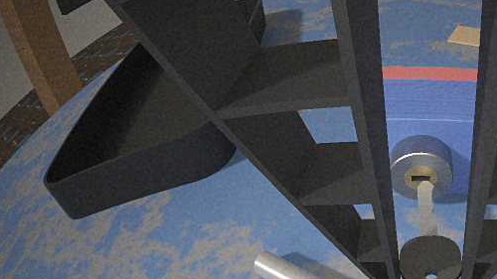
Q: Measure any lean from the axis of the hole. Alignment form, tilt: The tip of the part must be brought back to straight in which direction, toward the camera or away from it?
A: The tip must be brought back 3° toward the camera.
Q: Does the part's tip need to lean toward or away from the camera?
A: It needs to lean toward the camera.
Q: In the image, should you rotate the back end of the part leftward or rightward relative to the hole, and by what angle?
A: Leftward, 2°
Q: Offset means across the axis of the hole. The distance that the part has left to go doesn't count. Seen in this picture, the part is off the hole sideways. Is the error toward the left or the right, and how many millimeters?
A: Toward the right, 1.8 mm
